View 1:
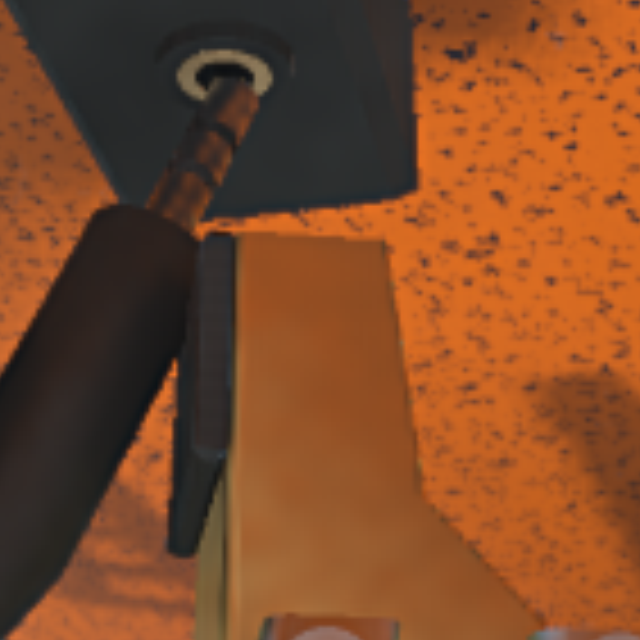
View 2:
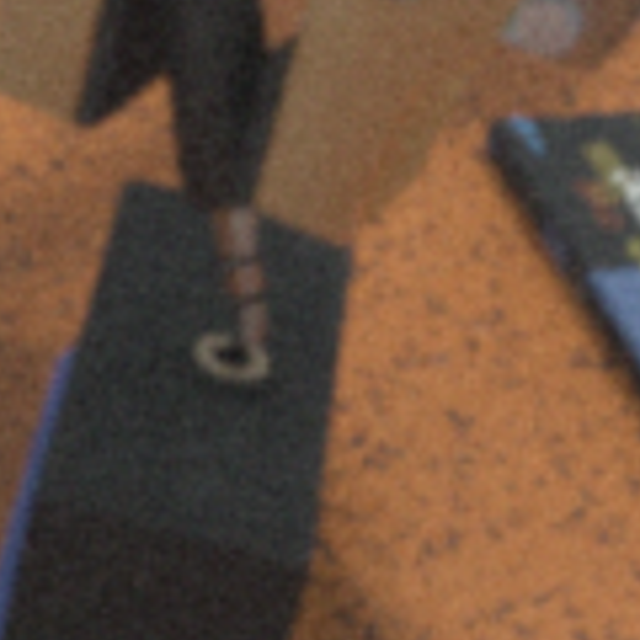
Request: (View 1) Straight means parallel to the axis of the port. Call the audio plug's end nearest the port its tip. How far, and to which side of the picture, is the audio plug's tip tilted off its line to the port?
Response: 21° to the right

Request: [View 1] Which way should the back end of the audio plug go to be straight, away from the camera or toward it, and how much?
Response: Away from the camera, 4 degrees.

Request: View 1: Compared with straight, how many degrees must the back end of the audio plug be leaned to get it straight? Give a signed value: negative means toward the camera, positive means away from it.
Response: +4°

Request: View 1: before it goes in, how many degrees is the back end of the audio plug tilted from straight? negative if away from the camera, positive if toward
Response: +4°

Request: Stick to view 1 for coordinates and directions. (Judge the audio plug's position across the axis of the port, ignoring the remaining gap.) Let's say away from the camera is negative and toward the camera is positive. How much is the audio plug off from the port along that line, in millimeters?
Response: +0.8 mm

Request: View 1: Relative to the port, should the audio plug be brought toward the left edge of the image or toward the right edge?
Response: It should be brought toward the left edge.

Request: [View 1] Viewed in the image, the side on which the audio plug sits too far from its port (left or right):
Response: Right

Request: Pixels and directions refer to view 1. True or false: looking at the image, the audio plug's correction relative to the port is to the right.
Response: False
